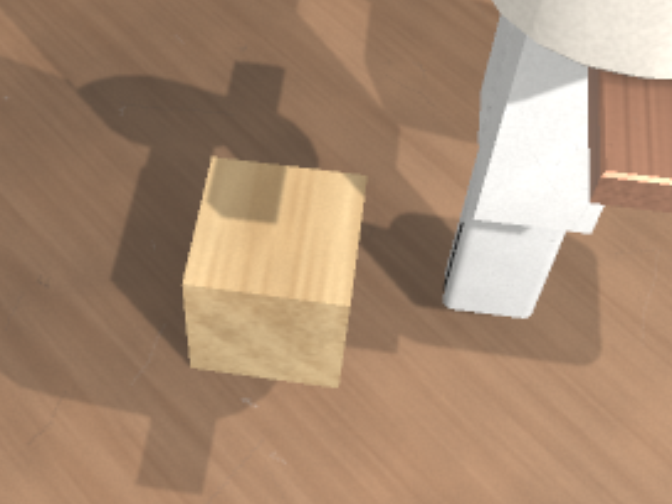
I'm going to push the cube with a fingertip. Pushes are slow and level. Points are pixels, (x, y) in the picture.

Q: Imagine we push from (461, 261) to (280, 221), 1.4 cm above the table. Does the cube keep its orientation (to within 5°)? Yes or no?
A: No
